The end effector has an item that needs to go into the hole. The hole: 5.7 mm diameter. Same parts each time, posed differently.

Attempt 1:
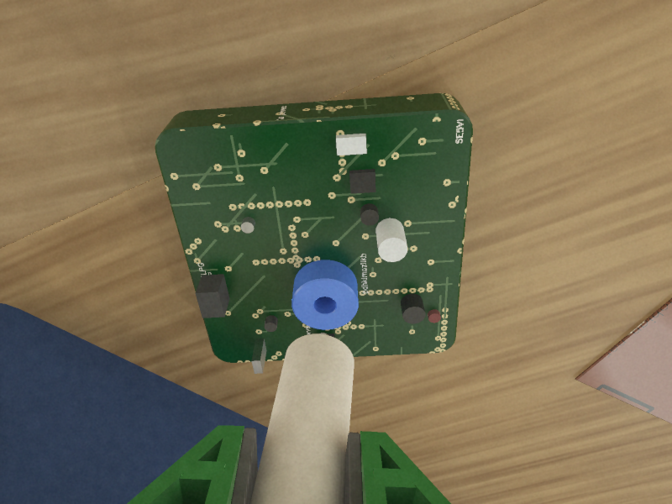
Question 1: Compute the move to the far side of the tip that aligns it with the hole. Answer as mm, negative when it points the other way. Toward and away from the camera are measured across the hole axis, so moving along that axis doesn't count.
4.2
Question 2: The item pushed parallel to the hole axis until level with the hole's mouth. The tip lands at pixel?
(324, 293)

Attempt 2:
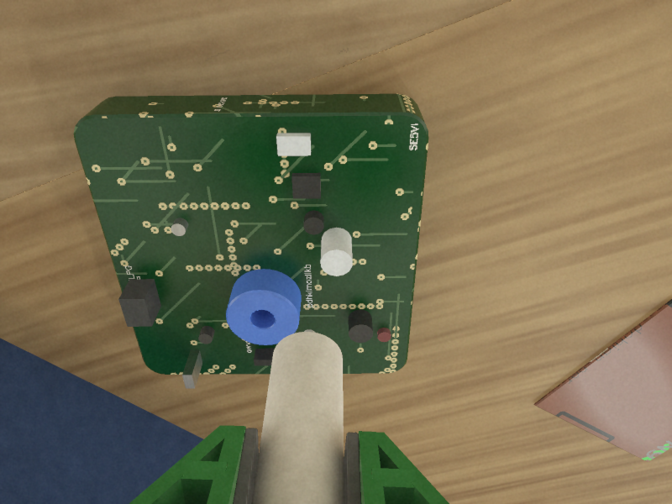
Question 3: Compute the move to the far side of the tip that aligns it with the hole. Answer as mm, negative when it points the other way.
2.0
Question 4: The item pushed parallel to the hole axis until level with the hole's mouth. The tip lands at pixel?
(310, 318)

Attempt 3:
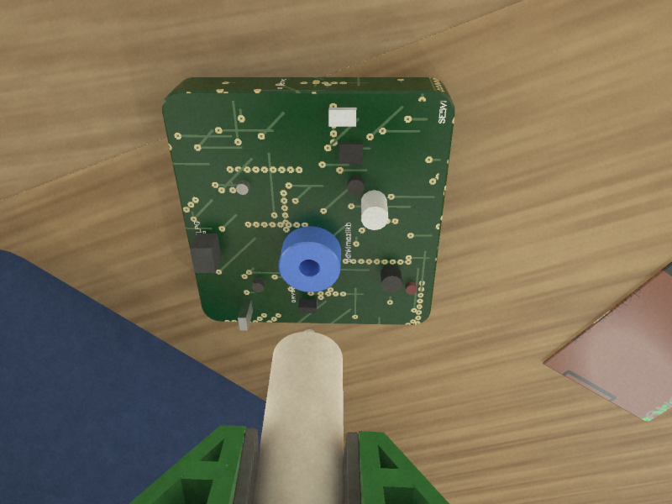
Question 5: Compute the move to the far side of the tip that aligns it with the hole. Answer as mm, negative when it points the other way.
3.2
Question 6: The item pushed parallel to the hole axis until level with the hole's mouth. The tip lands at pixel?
(318, 260)

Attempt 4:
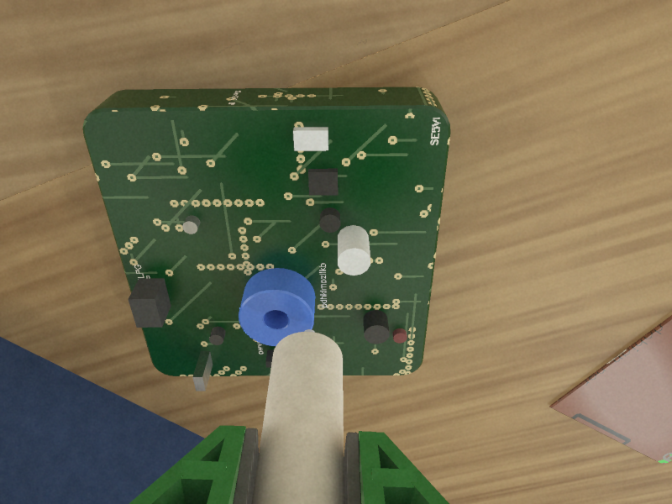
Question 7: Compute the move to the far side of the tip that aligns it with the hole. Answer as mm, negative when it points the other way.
-0.8
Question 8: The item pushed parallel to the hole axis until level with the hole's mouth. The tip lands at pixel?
(309, 326)

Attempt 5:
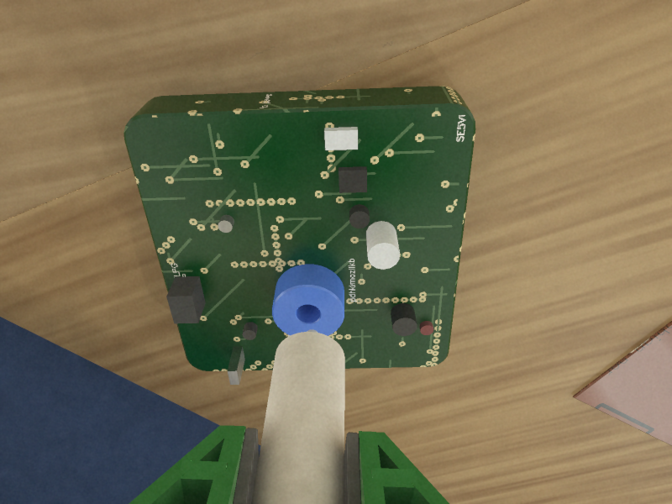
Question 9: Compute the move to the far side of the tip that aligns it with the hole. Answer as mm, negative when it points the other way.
0.0
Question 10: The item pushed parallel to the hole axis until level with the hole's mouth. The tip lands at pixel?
(313, 314)

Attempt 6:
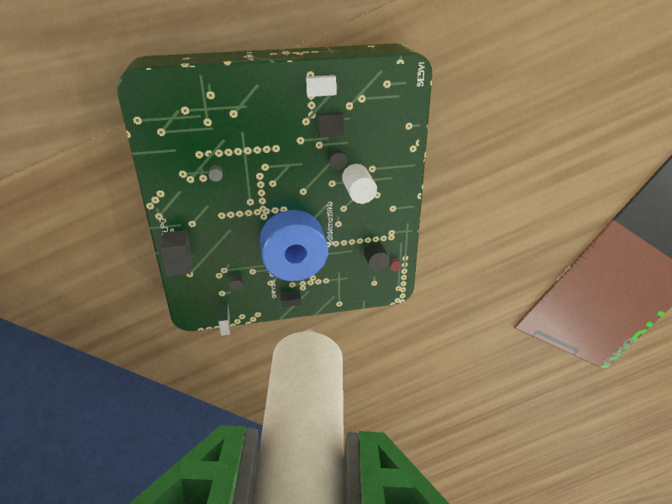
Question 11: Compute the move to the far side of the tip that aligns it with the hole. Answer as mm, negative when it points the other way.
-6.2
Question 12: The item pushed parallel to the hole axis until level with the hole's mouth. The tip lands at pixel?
(296, 274)

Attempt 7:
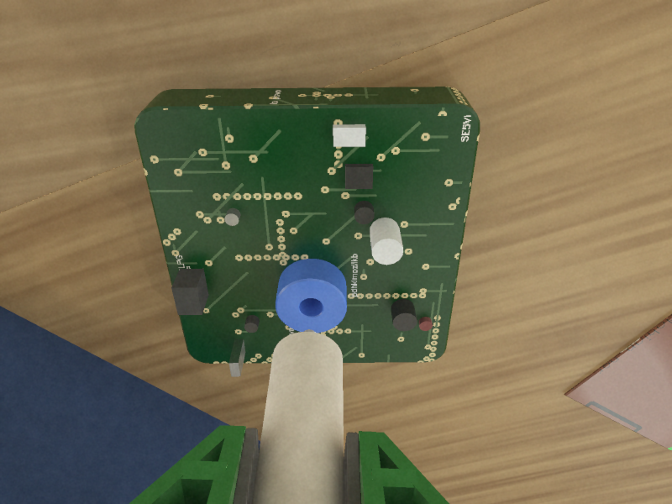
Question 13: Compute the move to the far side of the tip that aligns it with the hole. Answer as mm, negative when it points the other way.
0.0
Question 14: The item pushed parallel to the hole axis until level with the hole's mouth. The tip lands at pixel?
(311, 308)

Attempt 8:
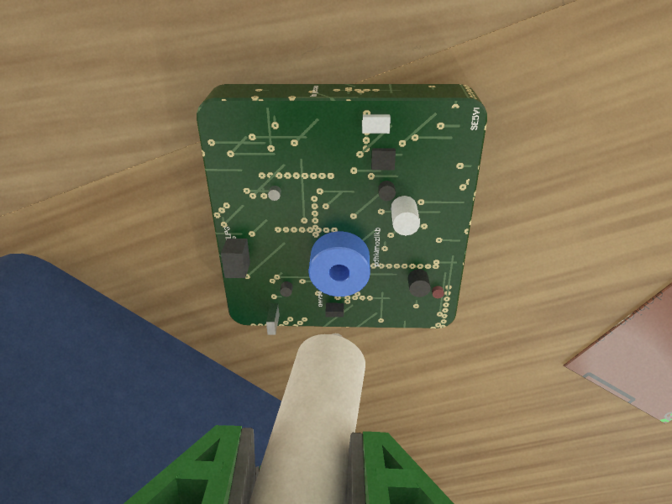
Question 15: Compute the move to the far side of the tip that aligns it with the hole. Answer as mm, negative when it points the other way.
4.0
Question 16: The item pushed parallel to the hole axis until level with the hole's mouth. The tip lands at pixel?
(340, 261)
